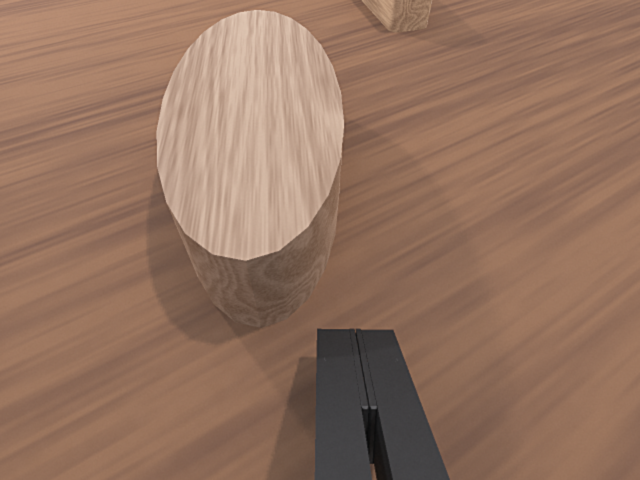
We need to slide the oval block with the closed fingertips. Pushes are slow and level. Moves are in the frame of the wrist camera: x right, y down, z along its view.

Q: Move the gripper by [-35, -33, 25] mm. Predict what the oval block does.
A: It slides, and turns clockwise by about 15° (seen from above).

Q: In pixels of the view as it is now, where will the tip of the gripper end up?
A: [241, 230]

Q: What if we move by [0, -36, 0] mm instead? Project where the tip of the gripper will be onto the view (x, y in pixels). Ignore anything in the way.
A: [354, 216]
